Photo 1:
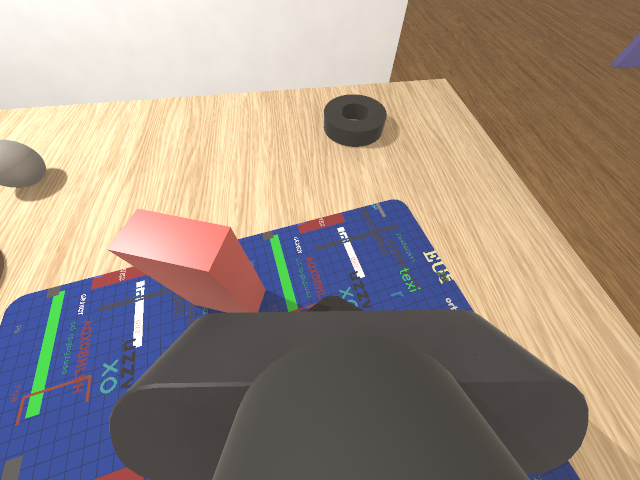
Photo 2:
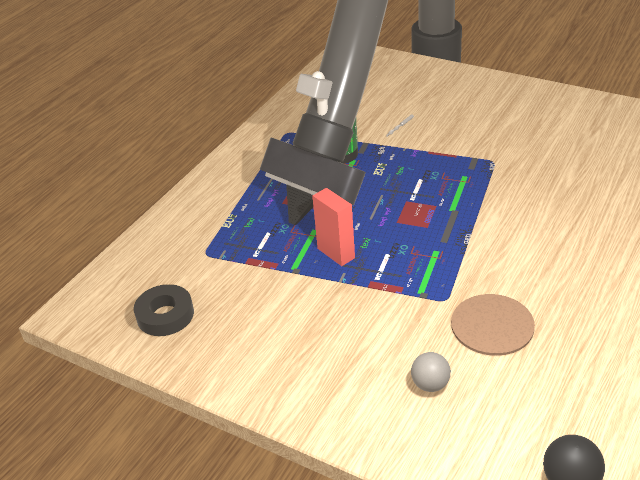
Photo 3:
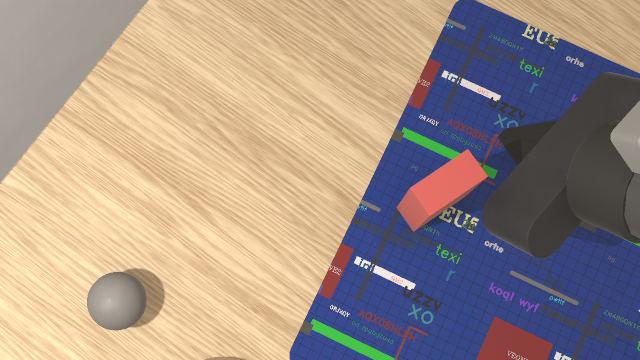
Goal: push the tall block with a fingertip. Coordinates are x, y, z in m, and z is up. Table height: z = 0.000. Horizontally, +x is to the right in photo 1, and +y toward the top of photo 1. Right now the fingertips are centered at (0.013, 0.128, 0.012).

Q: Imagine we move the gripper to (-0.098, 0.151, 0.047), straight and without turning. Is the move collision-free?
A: No

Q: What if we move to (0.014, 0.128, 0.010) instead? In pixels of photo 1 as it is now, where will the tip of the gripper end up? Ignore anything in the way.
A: (333, 300)

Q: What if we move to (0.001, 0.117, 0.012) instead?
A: (314, 314)
